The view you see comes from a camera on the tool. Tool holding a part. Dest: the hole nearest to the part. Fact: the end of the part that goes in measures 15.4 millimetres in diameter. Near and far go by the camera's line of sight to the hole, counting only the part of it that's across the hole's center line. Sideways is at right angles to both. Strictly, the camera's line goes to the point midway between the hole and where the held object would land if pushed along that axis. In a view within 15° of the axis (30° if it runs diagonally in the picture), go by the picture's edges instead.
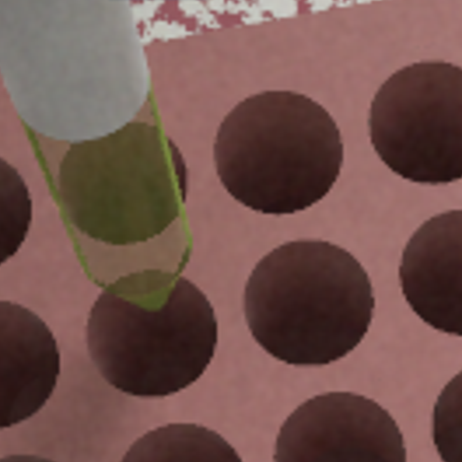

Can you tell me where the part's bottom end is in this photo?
(152, 298)
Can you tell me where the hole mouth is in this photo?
(151, 333)
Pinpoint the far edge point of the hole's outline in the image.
(118, 279)
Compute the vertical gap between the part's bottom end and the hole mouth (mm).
2.5
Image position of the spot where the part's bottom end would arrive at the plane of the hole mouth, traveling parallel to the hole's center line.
(155, 303)
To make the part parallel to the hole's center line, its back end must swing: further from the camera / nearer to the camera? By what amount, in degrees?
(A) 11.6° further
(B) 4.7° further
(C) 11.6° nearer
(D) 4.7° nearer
C
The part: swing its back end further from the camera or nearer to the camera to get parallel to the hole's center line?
Nearer
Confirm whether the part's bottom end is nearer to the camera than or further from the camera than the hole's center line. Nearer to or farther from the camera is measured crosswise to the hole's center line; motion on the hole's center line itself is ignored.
Further
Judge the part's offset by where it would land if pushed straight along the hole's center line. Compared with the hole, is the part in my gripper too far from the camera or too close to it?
It's too far from the camera.
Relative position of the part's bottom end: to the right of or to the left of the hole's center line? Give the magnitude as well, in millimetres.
2.8 mm right
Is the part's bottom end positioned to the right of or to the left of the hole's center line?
Right
